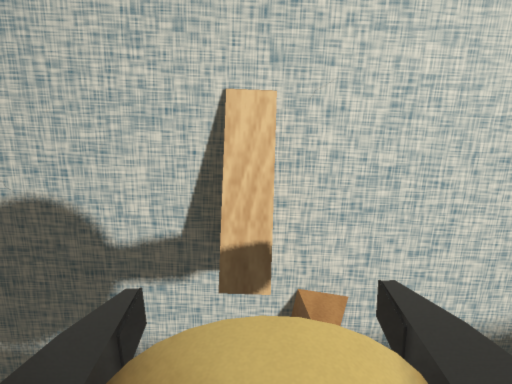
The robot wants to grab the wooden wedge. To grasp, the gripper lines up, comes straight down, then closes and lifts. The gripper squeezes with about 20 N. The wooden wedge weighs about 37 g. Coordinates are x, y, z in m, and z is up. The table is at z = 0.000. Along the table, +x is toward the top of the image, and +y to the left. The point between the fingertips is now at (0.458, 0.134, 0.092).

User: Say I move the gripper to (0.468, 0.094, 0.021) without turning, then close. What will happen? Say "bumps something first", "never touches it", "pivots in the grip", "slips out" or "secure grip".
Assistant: bumps something first

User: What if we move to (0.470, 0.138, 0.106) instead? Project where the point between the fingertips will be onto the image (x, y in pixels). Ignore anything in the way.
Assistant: (249, 295)

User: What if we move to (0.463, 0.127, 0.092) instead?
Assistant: (278, 290)
